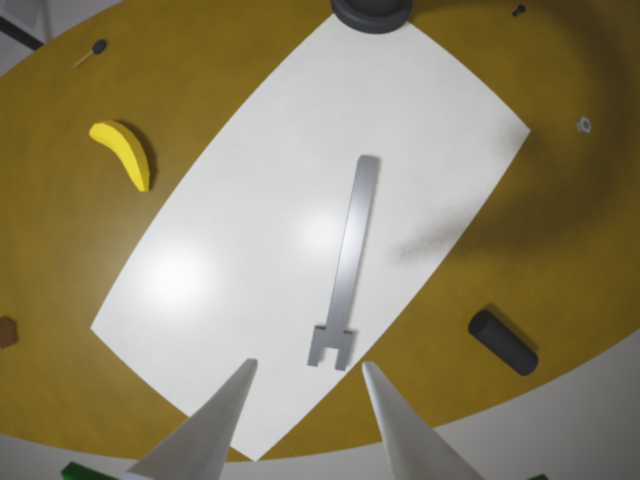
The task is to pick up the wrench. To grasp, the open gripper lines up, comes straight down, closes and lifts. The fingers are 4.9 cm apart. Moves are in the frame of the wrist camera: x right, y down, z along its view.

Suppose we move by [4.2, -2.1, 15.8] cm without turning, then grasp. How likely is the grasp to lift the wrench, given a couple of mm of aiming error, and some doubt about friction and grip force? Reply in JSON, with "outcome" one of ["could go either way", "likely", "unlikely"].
{"outcome": "could go either way"}
